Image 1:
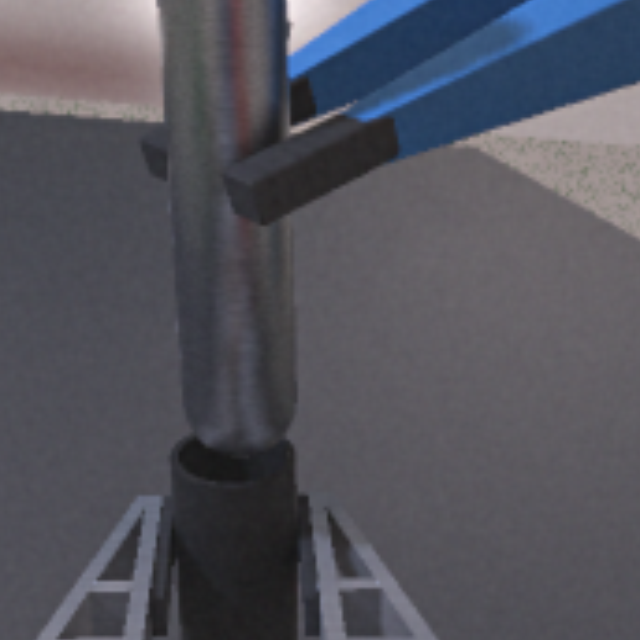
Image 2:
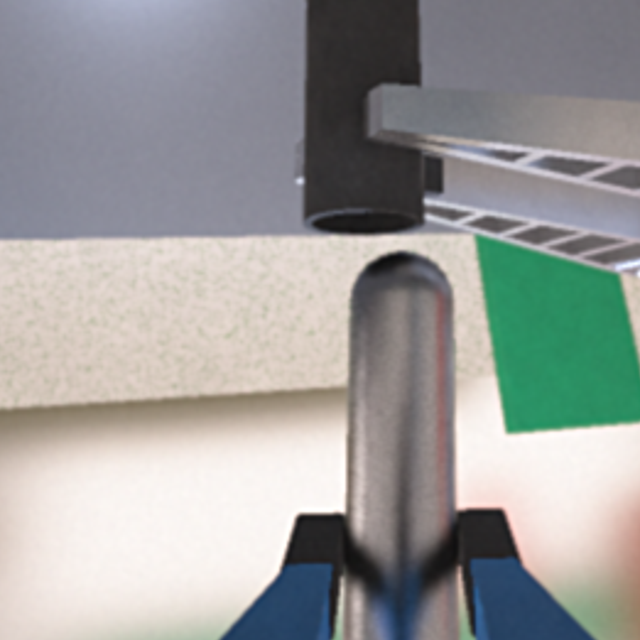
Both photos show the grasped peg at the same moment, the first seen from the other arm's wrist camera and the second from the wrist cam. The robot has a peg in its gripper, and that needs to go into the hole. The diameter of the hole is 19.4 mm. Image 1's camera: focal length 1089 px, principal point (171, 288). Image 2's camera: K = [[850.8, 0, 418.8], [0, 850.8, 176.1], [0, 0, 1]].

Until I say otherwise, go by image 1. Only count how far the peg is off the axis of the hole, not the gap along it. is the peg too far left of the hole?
no
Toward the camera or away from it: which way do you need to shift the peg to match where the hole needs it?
Away
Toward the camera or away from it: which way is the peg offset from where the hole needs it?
Toward
